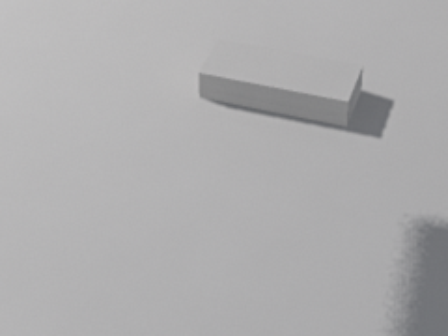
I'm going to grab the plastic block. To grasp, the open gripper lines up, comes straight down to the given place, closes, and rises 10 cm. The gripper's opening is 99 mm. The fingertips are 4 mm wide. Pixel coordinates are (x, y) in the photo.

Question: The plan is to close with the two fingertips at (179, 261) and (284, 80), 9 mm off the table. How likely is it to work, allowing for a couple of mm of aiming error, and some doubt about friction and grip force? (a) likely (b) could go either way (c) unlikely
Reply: c
